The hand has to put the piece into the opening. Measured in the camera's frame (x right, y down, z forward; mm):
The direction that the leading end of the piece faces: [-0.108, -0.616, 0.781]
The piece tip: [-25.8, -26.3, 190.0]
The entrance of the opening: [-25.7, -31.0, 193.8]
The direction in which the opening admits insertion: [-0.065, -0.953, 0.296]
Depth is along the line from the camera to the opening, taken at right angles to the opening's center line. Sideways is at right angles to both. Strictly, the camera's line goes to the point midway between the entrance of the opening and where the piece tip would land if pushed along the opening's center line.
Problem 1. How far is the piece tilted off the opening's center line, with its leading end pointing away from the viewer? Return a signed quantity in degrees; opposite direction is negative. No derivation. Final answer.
34.4
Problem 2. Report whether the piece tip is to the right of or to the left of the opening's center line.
left
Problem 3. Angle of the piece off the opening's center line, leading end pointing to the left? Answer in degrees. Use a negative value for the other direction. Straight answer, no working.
-0.6
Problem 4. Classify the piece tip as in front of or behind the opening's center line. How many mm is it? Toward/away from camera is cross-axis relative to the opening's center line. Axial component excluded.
in front, 2.1 mm
